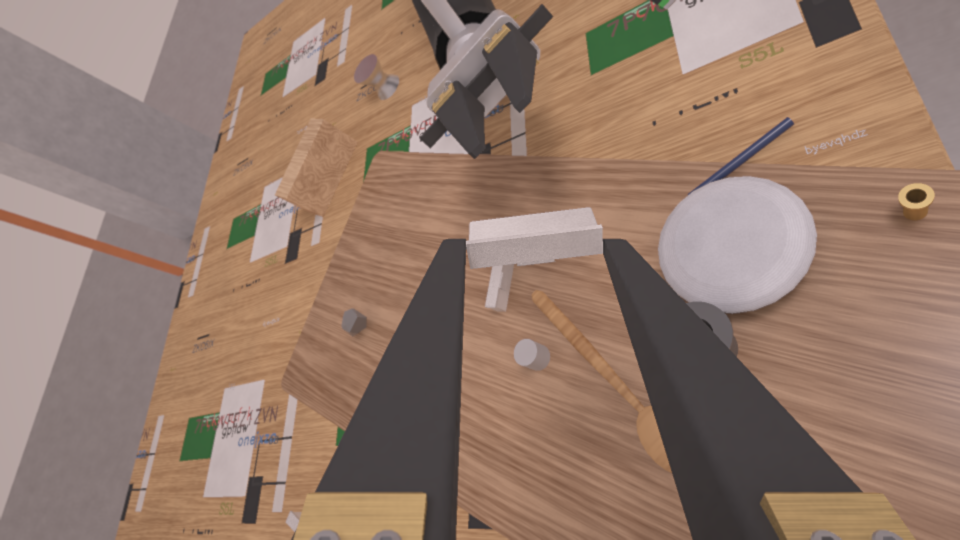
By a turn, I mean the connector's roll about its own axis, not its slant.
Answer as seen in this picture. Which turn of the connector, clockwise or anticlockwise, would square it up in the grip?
Clockwise
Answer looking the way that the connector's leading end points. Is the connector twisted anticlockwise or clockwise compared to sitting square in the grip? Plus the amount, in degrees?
Anticlockwise, 8°
